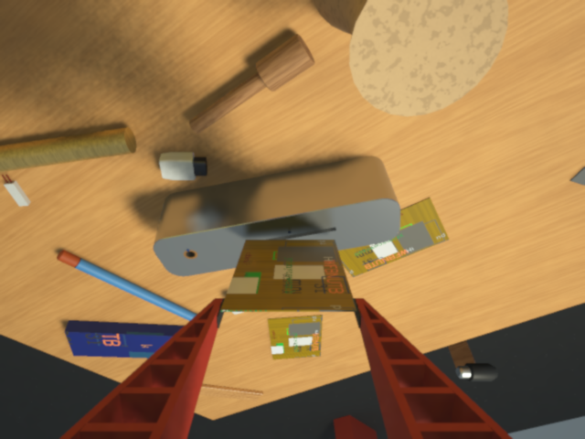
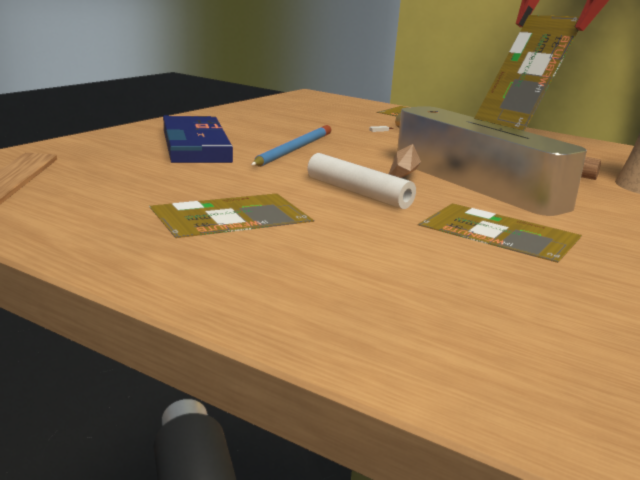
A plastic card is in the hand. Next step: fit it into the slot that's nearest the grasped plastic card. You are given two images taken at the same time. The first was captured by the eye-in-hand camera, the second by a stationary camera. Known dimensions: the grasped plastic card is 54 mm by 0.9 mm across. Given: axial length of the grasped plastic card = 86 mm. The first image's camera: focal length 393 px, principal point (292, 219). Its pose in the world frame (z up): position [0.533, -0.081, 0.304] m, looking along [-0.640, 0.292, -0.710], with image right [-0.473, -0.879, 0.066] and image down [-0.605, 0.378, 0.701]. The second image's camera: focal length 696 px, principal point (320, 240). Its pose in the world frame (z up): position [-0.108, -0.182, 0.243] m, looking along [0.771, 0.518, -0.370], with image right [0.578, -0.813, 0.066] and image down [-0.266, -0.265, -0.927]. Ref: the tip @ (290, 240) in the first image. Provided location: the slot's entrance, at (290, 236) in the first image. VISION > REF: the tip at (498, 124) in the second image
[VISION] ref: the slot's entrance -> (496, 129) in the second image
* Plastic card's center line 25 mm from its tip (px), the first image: (289, 255)
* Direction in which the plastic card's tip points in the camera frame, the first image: [0.00, -0.28, 0.96]
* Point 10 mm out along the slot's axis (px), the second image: (499, 115)
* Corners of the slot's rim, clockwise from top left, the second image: (466, 121), (468, 121), (530, 138), (527, 138)
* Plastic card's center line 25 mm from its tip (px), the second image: (514, 93)
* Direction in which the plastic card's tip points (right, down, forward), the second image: [-0.46, 0.88, 0.07]
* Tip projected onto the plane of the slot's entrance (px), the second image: (497, 129)
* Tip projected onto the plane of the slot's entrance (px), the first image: (289, 235)
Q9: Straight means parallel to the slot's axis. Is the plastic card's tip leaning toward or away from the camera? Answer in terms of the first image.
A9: It's leaning away from the camera.
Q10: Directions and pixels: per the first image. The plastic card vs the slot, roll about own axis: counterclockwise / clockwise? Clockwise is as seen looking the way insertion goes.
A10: Clockwise
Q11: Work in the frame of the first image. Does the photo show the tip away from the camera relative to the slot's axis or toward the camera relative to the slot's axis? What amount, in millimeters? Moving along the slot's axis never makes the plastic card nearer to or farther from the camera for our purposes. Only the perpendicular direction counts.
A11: 0.8 mm toward
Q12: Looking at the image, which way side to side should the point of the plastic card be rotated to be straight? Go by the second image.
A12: Right
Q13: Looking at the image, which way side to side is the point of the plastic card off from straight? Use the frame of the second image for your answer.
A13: Left
